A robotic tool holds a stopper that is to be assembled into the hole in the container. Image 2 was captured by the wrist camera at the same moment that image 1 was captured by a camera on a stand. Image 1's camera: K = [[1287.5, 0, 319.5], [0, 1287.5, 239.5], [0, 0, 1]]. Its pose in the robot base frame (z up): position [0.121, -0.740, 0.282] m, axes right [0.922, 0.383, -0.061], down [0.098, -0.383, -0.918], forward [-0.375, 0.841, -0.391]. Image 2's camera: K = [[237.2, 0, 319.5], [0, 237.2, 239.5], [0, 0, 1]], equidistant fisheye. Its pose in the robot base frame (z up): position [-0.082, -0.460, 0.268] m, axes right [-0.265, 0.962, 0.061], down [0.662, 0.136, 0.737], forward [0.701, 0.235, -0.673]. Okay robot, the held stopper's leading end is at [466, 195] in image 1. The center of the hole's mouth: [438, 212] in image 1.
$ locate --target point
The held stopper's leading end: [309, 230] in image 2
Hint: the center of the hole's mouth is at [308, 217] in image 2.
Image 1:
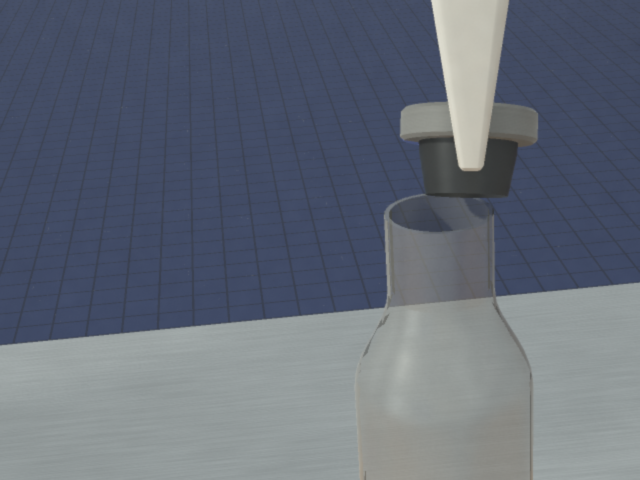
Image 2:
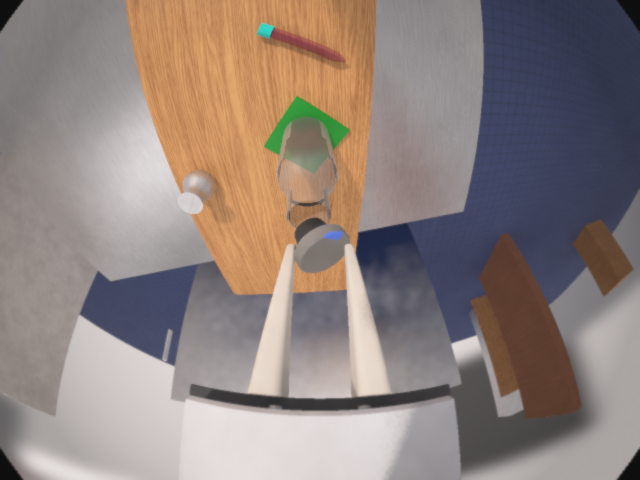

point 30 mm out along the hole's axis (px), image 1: [436, 105]
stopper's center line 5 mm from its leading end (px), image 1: [467, 177]
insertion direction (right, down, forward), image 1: [0.06, 0.92, 0.39]
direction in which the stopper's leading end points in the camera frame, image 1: [-0.03, 1.00, -0.02]
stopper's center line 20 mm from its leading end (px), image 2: [323, 251]
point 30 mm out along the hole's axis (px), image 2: [310, 252]
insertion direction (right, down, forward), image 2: [-0.06, -0.74, 0.67]
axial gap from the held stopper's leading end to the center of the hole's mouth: 4.8 mm
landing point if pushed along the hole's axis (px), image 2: [309, 225]
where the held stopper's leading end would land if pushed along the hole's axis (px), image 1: [466, 212]

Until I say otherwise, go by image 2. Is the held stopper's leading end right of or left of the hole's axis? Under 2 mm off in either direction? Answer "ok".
ok

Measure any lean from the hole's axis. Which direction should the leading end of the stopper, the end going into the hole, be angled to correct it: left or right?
right

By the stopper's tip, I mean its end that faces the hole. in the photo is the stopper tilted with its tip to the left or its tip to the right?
left

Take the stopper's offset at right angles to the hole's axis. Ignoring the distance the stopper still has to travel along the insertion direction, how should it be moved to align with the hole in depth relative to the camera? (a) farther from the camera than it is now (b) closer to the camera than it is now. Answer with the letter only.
b

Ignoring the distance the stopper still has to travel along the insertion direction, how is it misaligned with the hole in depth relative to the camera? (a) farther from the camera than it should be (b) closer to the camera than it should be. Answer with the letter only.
a

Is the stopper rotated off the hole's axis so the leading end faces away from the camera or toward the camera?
toward

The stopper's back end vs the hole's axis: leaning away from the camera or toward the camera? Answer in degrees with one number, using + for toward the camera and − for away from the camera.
-2

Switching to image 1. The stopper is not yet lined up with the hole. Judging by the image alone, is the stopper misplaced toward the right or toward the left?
Toward the right

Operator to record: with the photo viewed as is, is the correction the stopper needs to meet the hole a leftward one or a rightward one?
Leftward
